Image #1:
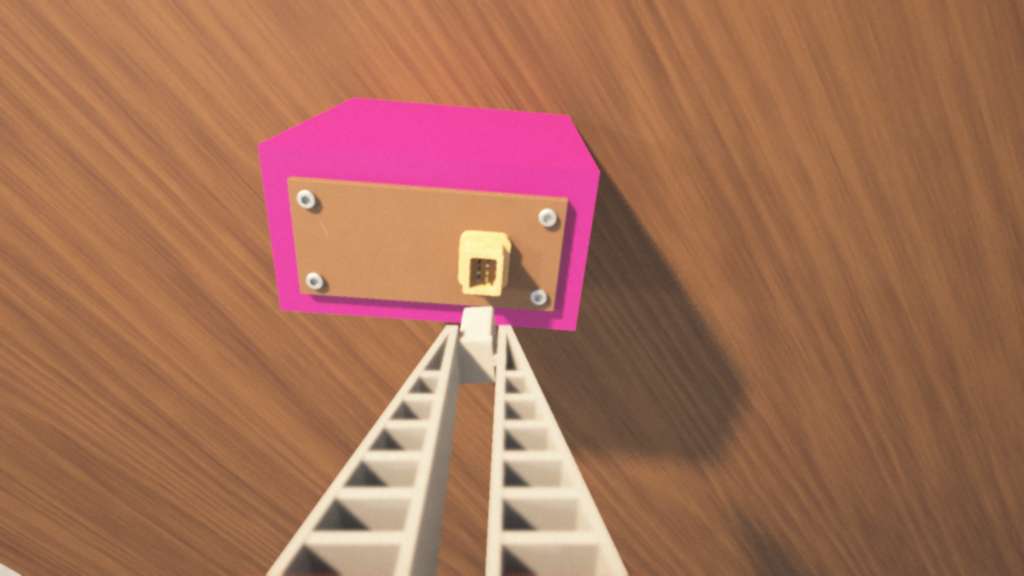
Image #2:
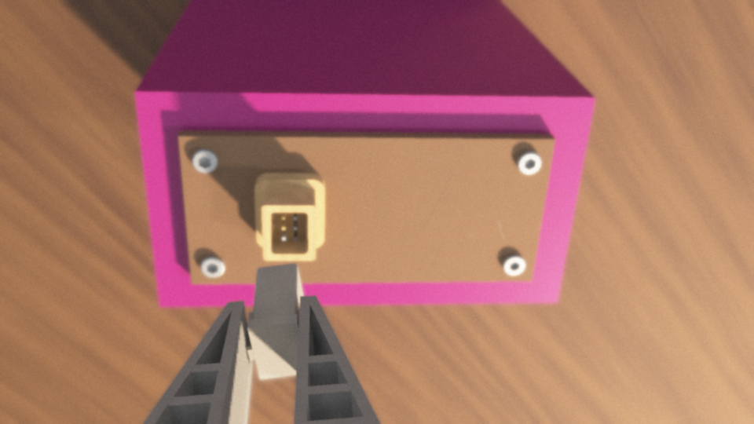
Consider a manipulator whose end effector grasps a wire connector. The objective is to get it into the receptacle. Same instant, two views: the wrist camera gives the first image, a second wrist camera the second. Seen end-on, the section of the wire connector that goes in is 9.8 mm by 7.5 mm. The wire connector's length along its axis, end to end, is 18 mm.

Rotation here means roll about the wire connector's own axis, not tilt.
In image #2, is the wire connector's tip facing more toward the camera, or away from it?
Away

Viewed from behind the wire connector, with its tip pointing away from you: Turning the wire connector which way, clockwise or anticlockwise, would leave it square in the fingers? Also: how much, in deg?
Clockwise, 4°

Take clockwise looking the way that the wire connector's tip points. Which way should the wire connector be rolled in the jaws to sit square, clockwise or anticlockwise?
Clockwise
